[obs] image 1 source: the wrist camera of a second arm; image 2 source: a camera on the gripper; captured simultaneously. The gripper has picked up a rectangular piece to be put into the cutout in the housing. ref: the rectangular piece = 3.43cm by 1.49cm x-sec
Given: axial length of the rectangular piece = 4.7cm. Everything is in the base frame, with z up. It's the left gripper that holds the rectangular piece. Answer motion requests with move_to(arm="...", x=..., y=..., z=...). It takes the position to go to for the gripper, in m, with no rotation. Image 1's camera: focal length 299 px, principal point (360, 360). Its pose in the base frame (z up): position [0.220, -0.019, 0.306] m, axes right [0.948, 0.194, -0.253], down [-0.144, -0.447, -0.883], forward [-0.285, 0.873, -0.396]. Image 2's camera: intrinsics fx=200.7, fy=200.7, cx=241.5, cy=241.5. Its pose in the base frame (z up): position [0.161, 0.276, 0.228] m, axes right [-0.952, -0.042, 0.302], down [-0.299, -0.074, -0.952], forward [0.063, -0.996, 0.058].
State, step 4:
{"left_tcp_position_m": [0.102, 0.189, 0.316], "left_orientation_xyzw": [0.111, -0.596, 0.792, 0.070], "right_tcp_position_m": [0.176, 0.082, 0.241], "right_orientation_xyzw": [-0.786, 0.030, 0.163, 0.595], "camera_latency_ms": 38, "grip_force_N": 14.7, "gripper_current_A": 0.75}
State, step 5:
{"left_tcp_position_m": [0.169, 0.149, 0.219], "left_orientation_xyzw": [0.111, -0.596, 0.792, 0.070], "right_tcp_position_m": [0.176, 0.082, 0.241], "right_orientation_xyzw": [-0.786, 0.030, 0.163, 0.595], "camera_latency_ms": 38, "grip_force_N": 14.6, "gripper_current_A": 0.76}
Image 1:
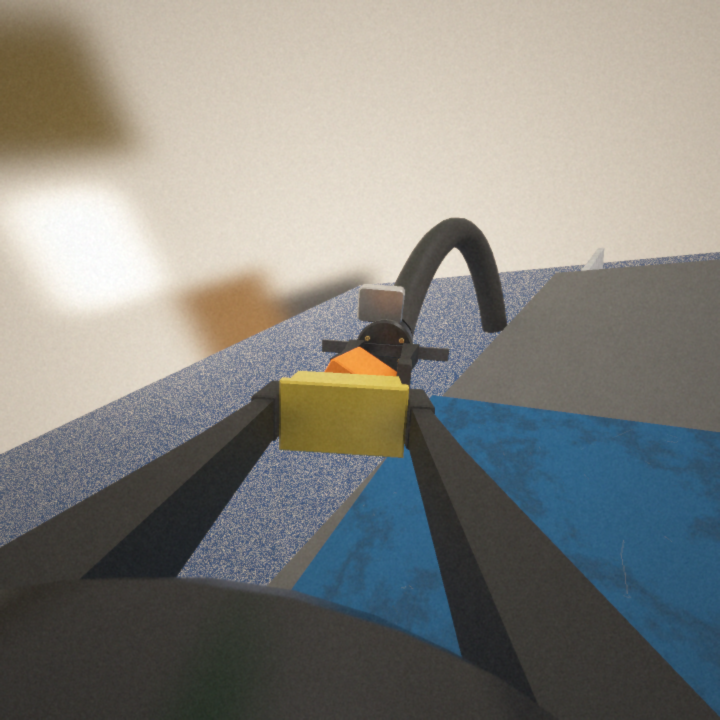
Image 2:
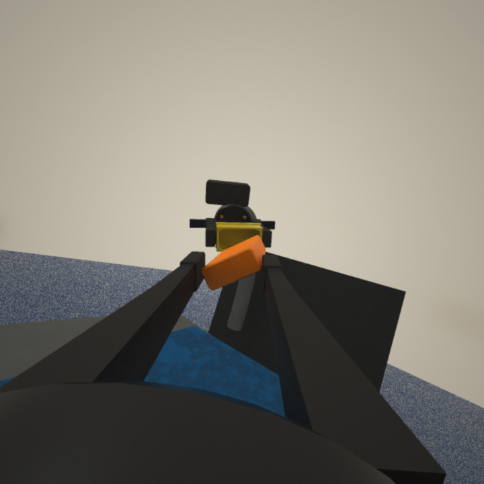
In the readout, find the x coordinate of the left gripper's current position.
0.169 m
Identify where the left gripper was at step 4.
[0.102, 0.189, 0.316]
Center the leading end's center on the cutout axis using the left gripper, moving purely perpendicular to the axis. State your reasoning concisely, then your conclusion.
Now at [0.169, 0.149, 0.219]
Move by [0.001, 0.001, 0.002]
x: 0.169 + 0.001 = 0.170
y: 0.149 + 0.001 = 0.150
z: 0.219 + 0.002 = 0.221
Answer: move_to(arm="left", x=0.170, y=0.150, z=0.221)
